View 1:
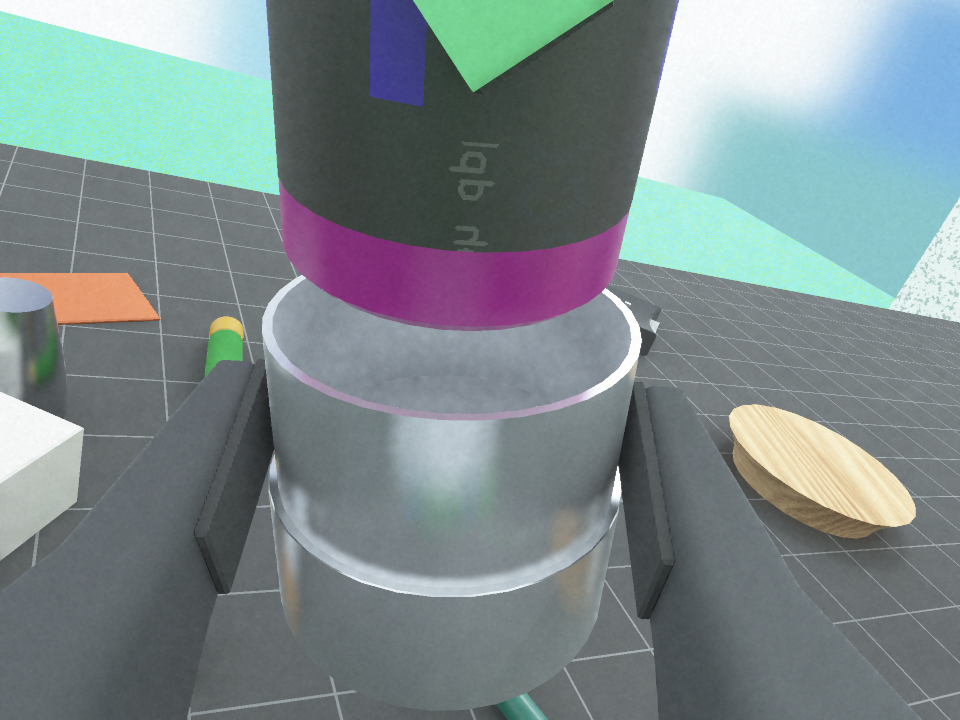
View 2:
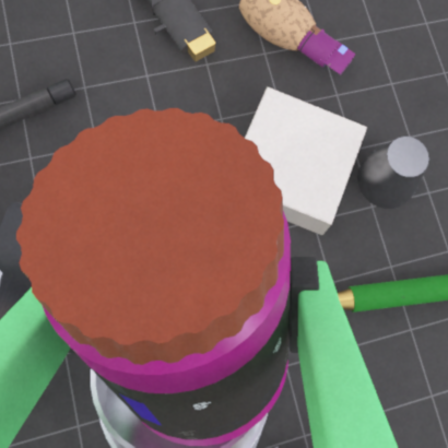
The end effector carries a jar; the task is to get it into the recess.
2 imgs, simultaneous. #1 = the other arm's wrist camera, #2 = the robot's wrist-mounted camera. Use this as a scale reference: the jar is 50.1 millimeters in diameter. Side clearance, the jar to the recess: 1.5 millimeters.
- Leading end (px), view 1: (451, 247)
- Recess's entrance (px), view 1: (454, 314)
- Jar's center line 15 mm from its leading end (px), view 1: (459, 152)
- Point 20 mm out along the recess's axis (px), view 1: (459, 184)
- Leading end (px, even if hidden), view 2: (205, 358)
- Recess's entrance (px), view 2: (183, 366)
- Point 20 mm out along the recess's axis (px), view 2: (181, 346)
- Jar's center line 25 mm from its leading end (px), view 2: (196, 333)
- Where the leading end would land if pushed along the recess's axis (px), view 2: (205, 366)
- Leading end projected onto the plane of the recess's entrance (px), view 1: (449, 295)

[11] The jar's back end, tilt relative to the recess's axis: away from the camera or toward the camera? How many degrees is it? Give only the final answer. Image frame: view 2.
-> 1° toward

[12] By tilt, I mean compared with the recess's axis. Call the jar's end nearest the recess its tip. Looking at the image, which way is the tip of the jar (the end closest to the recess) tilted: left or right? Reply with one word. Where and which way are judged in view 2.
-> right

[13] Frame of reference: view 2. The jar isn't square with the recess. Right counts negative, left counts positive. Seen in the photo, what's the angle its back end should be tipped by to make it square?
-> -6°
